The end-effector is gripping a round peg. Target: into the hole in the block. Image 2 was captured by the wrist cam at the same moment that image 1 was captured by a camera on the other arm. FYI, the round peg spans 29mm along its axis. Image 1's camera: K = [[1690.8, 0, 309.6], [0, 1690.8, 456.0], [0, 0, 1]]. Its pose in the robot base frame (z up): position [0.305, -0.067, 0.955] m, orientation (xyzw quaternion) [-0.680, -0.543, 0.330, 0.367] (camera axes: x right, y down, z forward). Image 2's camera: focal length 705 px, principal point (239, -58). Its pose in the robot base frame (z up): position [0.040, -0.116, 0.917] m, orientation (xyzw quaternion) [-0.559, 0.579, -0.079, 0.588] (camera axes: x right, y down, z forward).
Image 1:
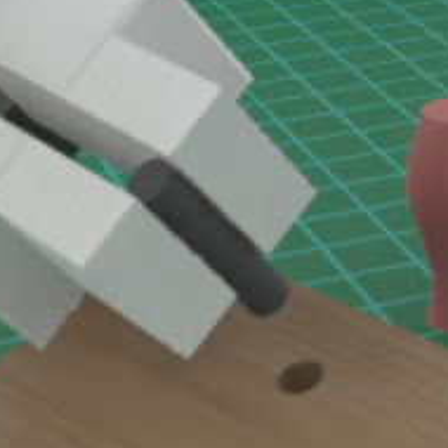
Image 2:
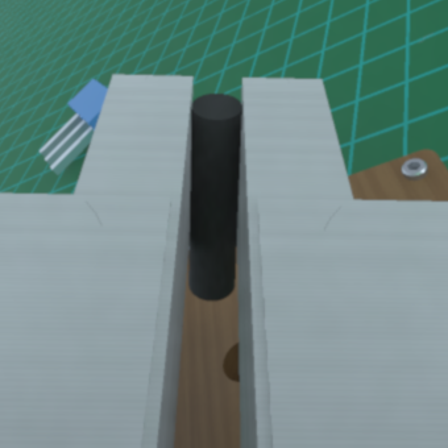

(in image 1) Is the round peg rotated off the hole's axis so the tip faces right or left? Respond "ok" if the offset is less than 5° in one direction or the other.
right

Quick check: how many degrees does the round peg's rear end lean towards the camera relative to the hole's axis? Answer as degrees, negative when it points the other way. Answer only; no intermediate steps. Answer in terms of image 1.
10

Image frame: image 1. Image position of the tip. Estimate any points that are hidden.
(268, 296)

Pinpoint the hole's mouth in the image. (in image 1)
(300, 377)

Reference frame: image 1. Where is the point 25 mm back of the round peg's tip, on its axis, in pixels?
(168, 198)

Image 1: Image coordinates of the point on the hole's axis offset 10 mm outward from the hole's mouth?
(280, 326)

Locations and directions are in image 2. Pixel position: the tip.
(211, 283)

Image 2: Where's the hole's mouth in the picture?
(245, 359)

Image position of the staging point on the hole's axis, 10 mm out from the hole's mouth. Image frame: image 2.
(224, 312)

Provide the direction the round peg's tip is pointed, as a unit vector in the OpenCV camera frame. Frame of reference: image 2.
[-0.03, 0.95, 0.30]

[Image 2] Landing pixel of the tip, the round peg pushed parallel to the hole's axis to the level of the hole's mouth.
(245, 359)

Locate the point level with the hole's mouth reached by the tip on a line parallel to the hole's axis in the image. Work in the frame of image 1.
(300, 377)
